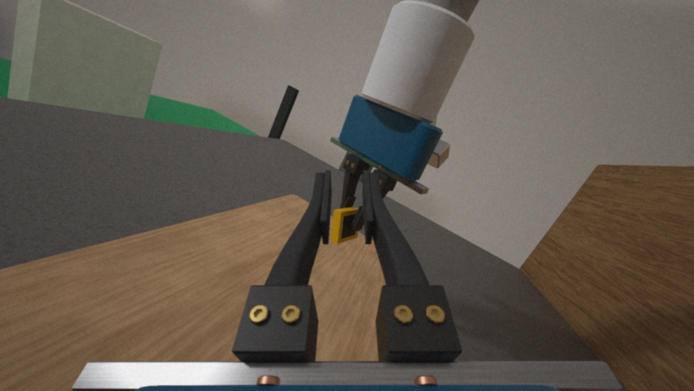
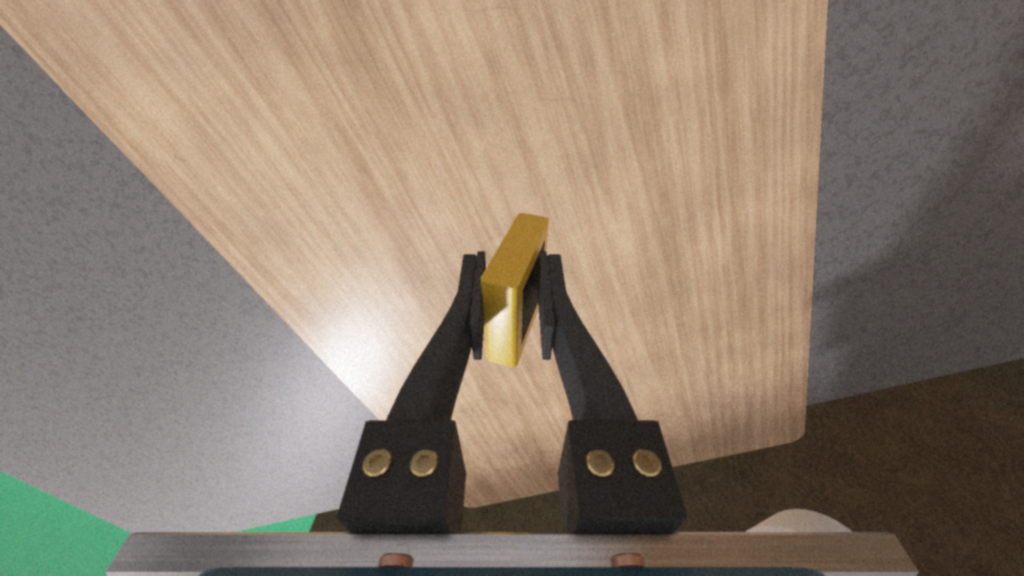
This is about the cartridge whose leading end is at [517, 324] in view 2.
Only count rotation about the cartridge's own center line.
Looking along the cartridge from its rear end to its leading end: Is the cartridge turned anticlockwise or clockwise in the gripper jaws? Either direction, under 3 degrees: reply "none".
Clockwise
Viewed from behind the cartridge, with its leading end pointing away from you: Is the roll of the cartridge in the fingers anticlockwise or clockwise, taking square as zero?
Clockwise
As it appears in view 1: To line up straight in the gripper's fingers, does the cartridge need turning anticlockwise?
No
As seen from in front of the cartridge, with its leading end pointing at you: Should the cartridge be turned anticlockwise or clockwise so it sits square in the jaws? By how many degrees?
Clockwise, 18 degrees
